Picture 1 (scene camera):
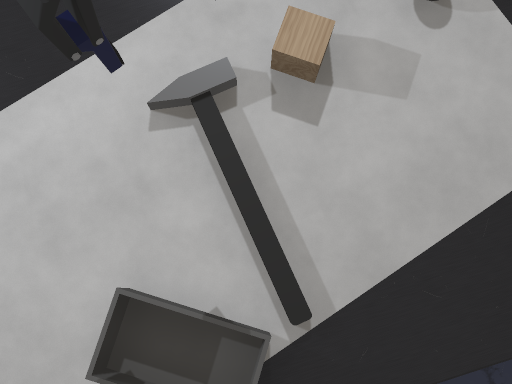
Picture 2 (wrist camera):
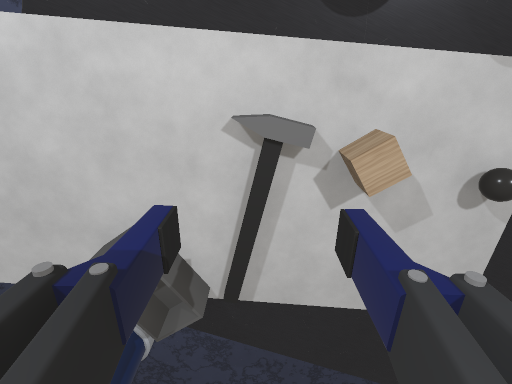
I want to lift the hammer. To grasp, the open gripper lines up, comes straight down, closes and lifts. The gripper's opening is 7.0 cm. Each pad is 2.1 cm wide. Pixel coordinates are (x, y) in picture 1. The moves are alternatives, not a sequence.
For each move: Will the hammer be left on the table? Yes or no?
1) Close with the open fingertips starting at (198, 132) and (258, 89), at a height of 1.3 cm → No
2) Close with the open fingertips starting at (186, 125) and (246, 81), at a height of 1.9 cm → Yes
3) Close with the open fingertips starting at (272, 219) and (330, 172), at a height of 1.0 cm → Yes
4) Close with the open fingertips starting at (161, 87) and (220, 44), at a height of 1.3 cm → Yes
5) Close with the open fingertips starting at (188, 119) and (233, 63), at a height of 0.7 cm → No
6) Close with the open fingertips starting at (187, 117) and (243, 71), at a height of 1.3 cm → No
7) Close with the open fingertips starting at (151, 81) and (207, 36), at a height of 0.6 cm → Yes
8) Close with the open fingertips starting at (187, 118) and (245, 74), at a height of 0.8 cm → No
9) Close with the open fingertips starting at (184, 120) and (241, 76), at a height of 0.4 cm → No
